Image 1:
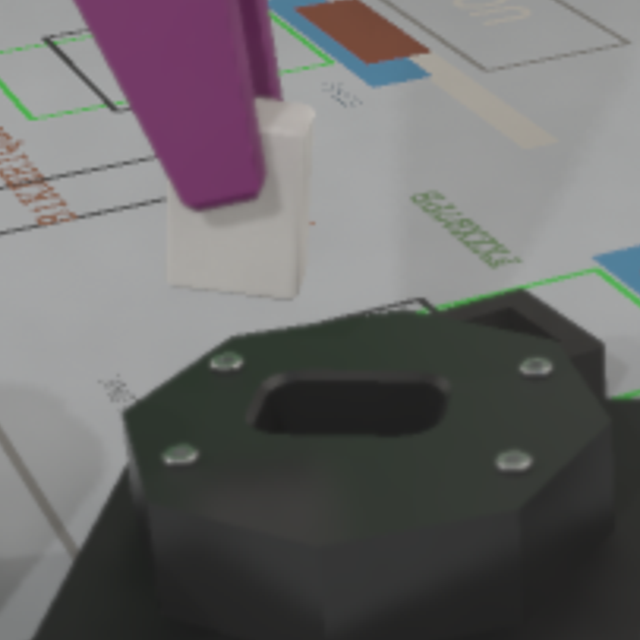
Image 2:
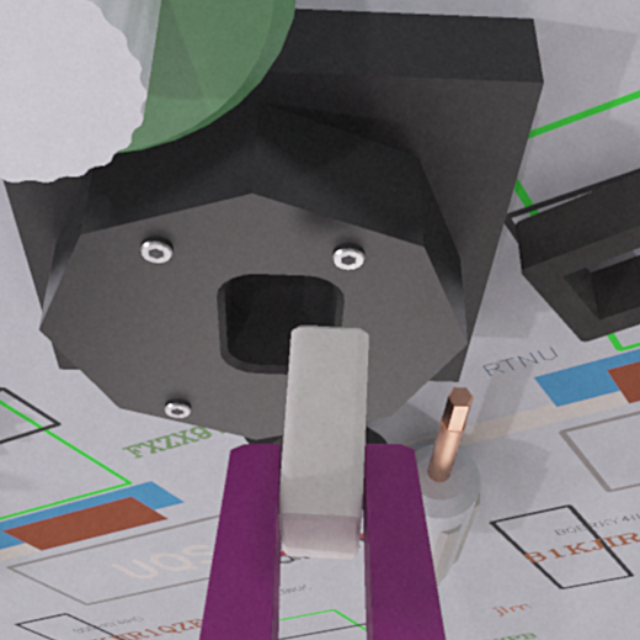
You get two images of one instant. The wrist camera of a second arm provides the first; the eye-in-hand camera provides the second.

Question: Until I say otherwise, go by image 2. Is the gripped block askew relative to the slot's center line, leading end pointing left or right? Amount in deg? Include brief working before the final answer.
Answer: Leading end at [330, 355]
20 mm back along its center line: [321, 505]
If it were straight, that would be at [329, 497]
The difference has a component of 7.0 px left
At about 8.38 px/mm, that's 7.0 / 8.38 = 0.8 mm
Its tail end leans asin(0.8 / 20) = 2° that way, so its leading end points right
=> 2° right
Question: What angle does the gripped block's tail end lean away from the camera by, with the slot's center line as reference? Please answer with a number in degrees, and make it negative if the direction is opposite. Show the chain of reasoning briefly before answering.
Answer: If it were straight, the gripped block would be seen about 57° from end-on
It's seen about 65° from end-on
Its tail end leans 65 - 57 = 8° away from the camera, so its leading end points toward the camera
=> +8
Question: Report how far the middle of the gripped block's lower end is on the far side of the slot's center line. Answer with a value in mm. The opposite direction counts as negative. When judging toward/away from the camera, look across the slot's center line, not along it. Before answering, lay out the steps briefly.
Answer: Image 2: leading end at [330, 355], slot at [280, 327]
Image 1: leading end at [236, 278], slot at [350, 402]
Let g be the gap along the axis, d the offset away from image 2's camera, and s the offset to the right in image 2
s ≈ 7.0 mm
In image 2 it looks 3.3 mm out along the axis: 0.83 g + 0.56 d - 0.02 s = 3.3
In image 1 it looks -13.4 mm across the axis (right is positive): 0.98 d + 0.2 s = -13.4
Solving: g = 14.3 mm, d = -15.1 mm
=> -15.1
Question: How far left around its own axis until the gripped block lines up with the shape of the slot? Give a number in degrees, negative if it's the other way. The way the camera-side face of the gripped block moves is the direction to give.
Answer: -3
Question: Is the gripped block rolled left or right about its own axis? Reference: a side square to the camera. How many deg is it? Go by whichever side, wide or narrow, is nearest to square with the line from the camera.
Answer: 1° left
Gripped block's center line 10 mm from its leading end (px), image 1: [239, 210]
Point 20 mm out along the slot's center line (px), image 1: [338, 263]
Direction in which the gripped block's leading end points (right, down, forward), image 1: [-0.13, 0.86, 0.50]
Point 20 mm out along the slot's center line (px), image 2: [275, 447]
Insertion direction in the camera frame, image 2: [0.01, -0.81, 0.58]
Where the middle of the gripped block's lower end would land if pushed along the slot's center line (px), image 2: [331, 266]
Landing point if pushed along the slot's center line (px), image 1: [247, 376]
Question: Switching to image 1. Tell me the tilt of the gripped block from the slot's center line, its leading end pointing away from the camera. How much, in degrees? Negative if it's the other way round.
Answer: +4
